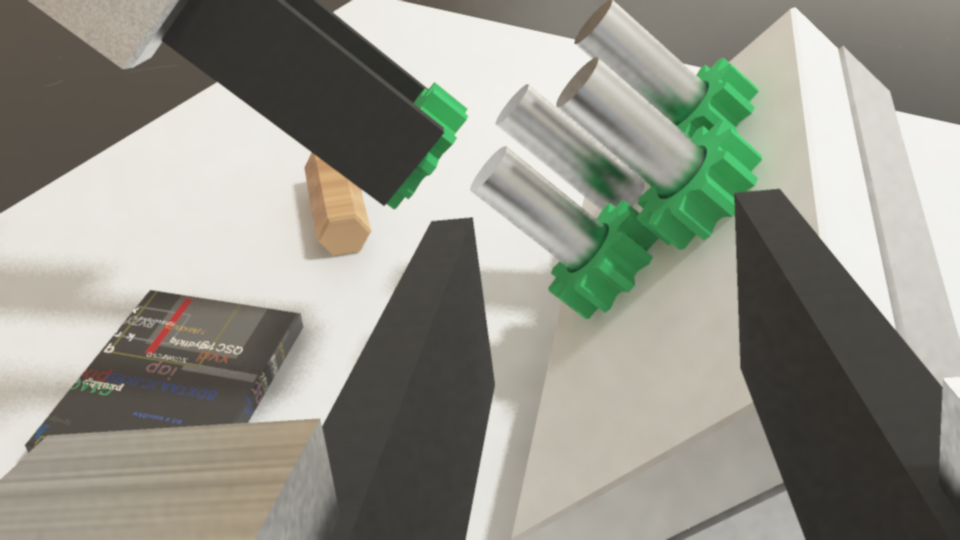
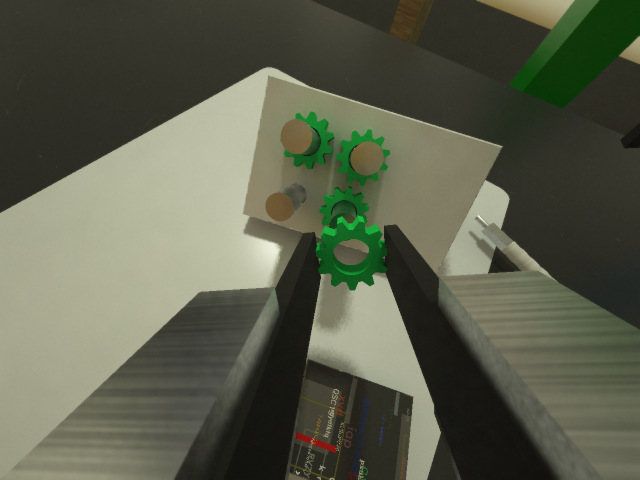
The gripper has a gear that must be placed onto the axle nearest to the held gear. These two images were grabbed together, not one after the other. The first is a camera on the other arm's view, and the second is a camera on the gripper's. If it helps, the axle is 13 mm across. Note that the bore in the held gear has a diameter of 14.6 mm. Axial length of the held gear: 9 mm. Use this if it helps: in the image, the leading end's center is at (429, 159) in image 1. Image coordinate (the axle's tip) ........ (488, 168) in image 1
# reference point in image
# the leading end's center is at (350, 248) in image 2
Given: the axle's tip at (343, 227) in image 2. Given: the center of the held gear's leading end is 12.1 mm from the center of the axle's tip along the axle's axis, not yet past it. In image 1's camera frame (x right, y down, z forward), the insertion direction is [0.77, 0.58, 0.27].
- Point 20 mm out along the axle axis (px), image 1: (418, 113)
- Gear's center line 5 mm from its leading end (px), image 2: (351, 253)
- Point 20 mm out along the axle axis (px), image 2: (343, 241)
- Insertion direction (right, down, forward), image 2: [0.11, -0.33, 0.94]
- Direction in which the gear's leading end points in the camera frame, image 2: [0.10, -0.33, 0.94]
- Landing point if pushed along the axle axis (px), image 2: (350, 239)
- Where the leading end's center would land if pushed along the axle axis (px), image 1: (471, 192)
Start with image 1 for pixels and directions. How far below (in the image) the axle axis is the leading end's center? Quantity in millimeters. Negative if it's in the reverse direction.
6.4
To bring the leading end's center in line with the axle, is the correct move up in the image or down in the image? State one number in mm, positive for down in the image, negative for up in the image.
-6.4
